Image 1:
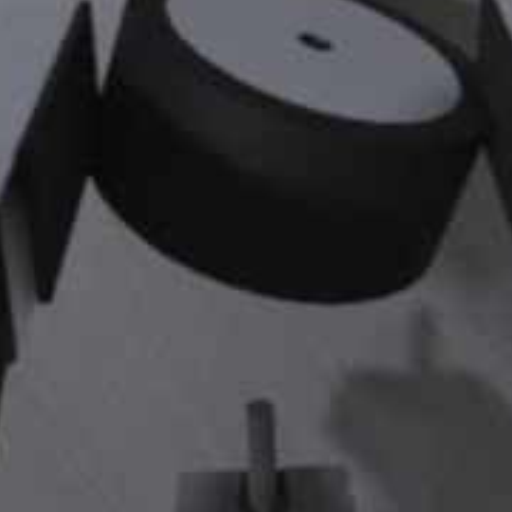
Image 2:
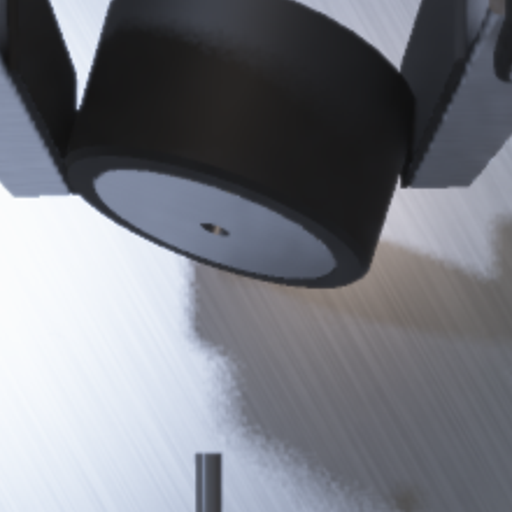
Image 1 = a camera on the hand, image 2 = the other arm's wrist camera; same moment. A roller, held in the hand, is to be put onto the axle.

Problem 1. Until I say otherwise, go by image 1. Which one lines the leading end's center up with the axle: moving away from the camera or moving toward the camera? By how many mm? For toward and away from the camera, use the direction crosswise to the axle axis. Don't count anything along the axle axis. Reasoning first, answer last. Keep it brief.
Image 1: leading end at [262, 193], axle at [259, 408]
Image 2: leading end at [215, 229], axle at [208, 453]
Let g be the gap along the axis, d the offset away from image 1's camera, and s the offset to the right in image 1
s ≈ 1.2 mm
In image 1 it looks 22.9 mm out along the axis: 0.75 g + 0.66 d = 22.9
In image 2 it looks 27.8 mm out along the axis: 1.0 g - 0.07 d = 27.8
Solving: g = 28.0 mm, d = 2.9 mm
=> toward, 2.9 mm

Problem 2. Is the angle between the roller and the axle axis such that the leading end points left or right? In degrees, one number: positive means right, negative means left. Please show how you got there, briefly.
Leading end at [262, 193]
10 mm back along its center line: [289, 116]
If it were straight, that would be at [260, 113]
The difference has a component of 29.1 px right
At about 9.31 px/mm, that's 29.1 / 9.31 = 3.1 mm
Its rear end leans asin(3.1 / 10) = 18° that way, so its leading end points left
=> -18
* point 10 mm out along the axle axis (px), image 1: [257, 340]
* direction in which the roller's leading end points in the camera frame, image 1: [-0.30, 0.87, 0.40]
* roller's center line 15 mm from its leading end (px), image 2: [251, 110]
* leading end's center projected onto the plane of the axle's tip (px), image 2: [217, 454]
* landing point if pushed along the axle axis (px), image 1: [268, 393]
